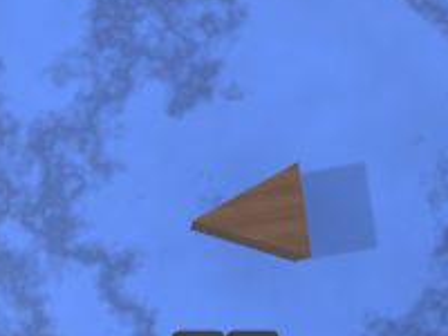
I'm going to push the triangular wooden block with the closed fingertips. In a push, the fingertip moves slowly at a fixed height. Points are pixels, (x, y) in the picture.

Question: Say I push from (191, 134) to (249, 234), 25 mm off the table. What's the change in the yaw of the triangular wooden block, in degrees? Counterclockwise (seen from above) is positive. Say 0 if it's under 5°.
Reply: 65
